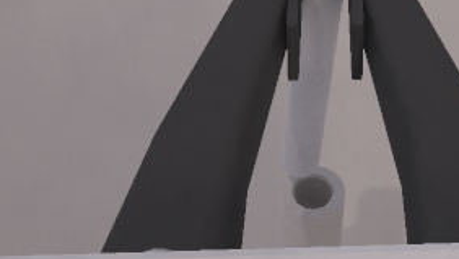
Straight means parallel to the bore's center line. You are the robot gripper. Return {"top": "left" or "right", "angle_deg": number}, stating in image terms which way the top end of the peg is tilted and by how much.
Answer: {"top": "right", "angle_deg": 3}
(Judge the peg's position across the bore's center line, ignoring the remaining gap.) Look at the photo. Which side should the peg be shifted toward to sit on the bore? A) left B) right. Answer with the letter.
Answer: B
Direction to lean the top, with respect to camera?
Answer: Away from the camera.
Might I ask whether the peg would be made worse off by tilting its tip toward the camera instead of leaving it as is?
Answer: No
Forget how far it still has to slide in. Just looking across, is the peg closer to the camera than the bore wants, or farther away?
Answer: farther away
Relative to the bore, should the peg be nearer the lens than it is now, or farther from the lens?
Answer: Nearer
